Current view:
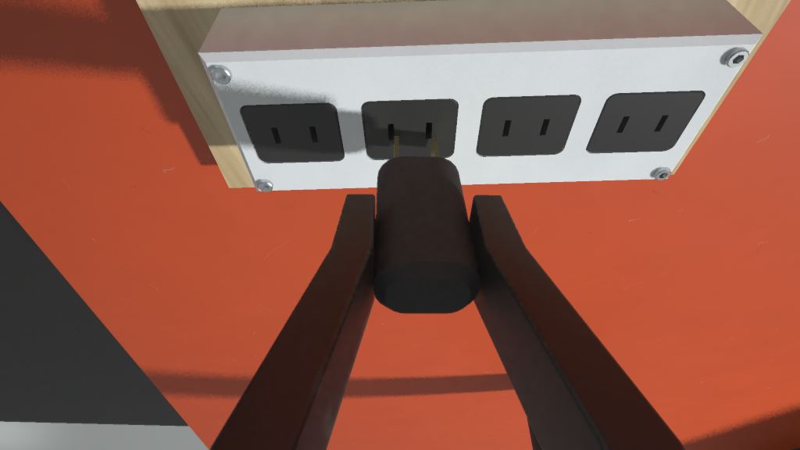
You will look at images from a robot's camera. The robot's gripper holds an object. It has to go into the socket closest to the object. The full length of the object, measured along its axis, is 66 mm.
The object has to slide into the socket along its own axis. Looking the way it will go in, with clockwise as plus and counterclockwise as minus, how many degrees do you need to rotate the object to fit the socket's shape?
-3°
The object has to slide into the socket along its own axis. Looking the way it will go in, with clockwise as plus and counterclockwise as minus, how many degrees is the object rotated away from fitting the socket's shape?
+3°
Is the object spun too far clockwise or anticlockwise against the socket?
clockwise
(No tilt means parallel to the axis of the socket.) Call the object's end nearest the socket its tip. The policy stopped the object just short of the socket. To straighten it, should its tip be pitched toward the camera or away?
Its tip should be pitched toward the camera.
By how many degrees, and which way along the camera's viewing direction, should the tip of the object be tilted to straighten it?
9° toward the camera
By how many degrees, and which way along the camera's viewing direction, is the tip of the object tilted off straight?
9° away from the camera
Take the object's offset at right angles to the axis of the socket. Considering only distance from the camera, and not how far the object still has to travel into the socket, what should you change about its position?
Move it closer to the camera
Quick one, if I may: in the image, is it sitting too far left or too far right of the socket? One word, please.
right
